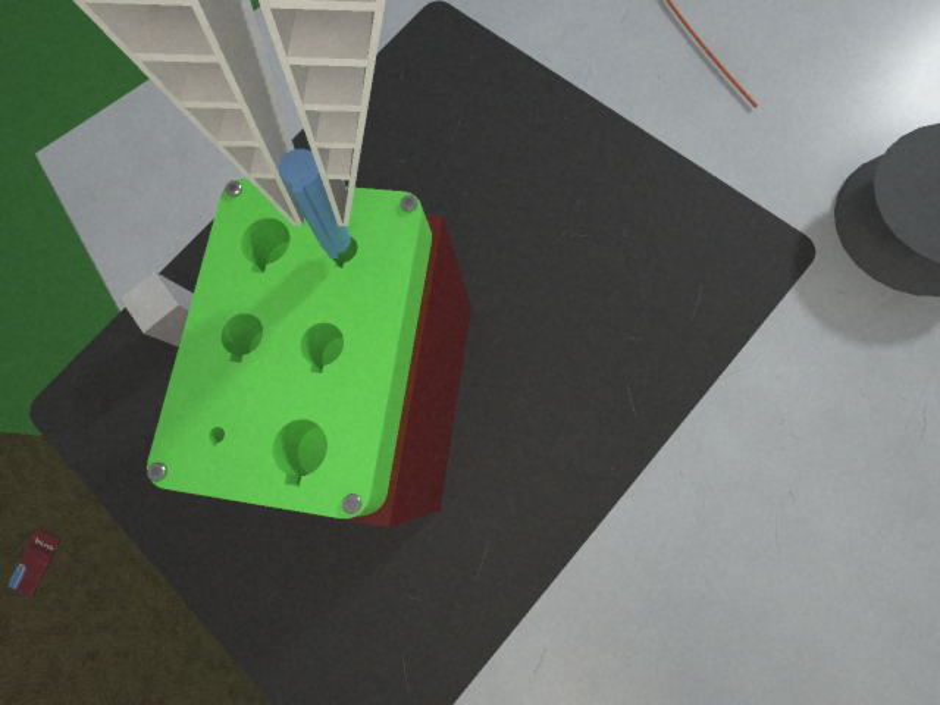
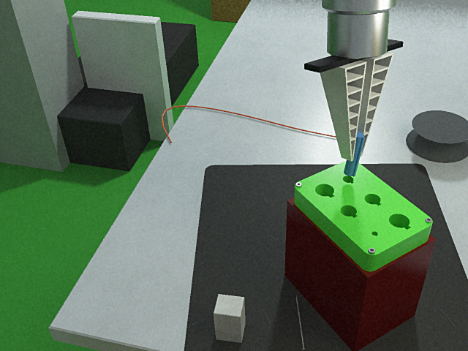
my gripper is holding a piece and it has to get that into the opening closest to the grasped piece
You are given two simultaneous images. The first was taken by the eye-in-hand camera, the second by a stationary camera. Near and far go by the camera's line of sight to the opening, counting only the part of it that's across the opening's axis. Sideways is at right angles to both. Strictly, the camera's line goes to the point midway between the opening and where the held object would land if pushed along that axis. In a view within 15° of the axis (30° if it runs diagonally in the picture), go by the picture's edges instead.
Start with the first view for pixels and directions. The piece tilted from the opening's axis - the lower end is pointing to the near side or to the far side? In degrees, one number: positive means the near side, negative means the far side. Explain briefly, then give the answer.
If it were straight, the piece would be seen about 32° from end-on
It's seen about 27° from end-on
Its rear end leans 32 - 27 = 5° to the near side, so its lower end points to the far side
So: -5

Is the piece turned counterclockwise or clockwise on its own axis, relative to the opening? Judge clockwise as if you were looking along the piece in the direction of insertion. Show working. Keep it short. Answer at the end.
Across its lower end, its midline runs from [319, 239] to [350, 239]
Matched to the opening, that would run from [319, 236] to [350, 241]
So it's rolled about 9° counterclockwise
So: counterclockwise

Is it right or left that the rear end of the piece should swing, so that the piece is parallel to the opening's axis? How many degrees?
left, 6°
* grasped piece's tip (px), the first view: [334, 239]
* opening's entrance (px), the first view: [342, 248]
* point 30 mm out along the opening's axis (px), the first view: [312, 211]
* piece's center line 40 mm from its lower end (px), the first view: [307, 182]
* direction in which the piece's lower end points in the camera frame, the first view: [-0.04, 0.22, 0.97]
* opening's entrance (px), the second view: [348, 179]
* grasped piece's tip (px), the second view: [349, 173]
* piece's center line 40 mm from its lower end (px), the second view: [356, 141]
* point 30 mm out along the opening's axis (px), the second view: [350, 157]
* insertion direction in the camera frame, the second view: [0.04, 0.77, 0.64]
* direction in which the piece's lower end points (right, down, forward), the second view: [-0.08, 0.82, 0.57]
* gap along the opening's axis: 8.7 mm
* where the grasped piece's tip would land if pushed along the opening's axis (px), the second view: [348, 179]
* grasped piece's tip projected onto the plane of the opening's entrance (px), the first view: [342, 249]

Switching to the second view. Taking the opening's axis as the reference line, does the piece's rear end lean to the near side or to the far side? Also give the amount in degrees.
far side, 6°

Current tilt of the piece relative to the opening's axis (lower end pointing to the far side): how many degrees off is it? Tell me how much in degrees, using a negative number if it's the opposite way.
-6

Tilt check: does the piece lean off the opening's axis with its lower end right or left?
left
